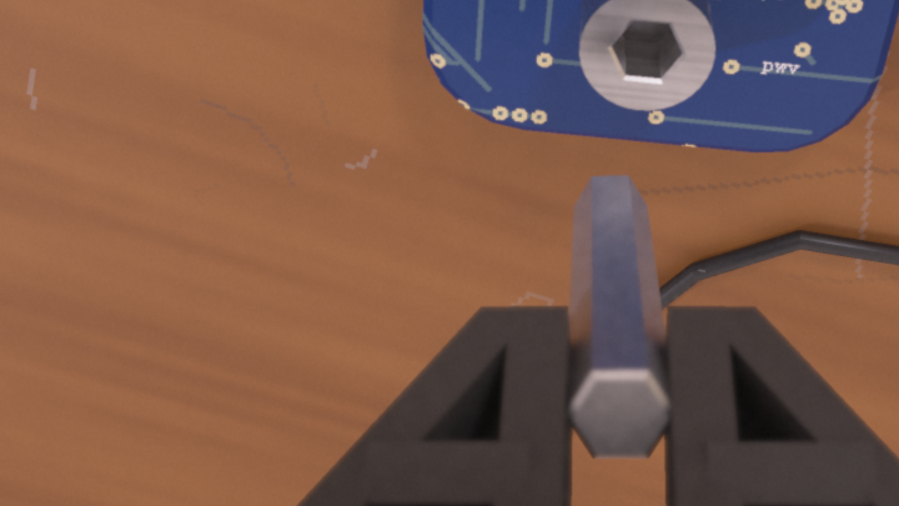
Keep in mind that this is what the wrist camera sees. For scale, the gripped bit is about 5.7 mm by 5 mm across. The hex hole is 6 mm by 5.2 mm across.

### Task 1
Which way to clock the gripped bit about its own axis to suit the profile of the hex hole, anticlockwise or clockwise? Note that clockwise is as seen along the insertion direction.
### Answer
Clockwise

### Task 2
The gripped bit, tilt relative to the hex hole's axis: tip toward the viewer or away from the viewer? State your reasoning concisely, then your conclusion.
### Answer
If it were straight, the gripped bit would be seen about 35° from end-on
It's seen about 17° from end-on
Its tail end leans 35 - 17 = 18° toward the viewer, so its tip points away from the viewer
Answer: Away

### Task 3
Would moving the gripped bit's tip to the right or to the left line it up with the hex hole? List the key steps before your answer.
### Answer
Tip at (610, 205), hex hole at (647, 51)
Gap along the axis ≈ 13.4 mm
Pushed straight in, it lands at (610, 117)
Its miss has a component of 37.8 px to the left
Scale that way ≈ 11.74 px/mm
Offset = 37.8 / 11.74 = 3.2 mm
Answer: Right

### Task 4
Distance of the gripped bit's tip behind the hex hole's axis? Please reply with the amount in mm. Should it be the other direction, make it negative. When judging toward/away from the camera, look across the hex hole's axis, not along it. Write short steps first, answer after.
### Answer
Tip at (610, 205), hex hole at (647, 51)
Gap along the axis ≈ 13.4 mm
Pushed straight in, it lands at (610, 117)
Its miss has a component of 64.7 px away from the viewer
Scale that way ≈ 10.27 px/mm
Offset = 64.7 / 10.27 = 6.3 mm
Answer: +6.3
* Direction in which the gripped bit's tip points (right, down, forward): [0.01, -0.29, 0.96]
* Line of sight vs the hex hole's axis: 28 degrees
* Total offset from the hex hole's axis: 7.1 mm
